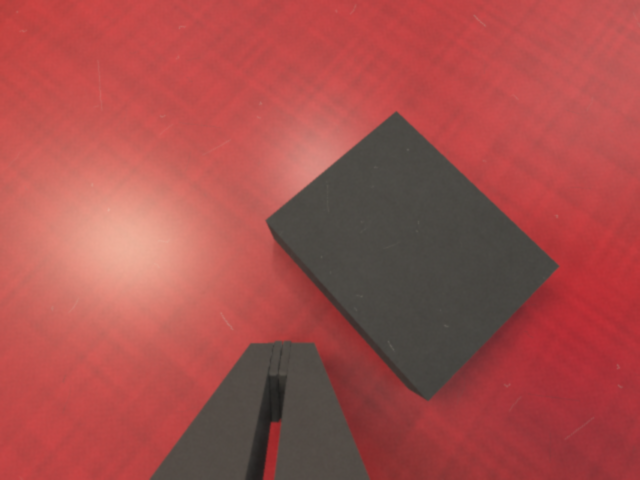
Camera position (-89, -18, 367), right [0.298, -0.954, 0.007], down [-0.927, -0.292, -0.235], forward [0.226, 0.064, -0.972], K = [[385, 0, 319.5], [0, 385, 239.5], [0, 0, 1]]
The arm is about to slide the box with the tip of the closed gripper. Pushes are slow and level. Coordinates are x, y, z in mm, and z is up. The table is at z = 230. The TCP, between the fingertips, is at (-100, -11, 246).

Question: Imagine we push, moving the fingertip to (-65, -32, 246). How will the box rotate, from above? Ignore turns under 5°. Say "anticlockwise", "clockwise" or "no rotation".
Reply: no rotation

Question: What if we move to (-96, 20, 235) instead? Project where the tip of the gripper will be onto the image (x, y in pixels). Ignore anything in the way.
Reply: (203, 318)

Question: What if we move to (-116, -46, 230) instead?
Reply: (375, 439)

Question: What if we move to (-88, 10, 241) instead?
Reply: (234, 304)

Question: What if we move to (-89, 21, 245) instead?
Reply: (197, 293)
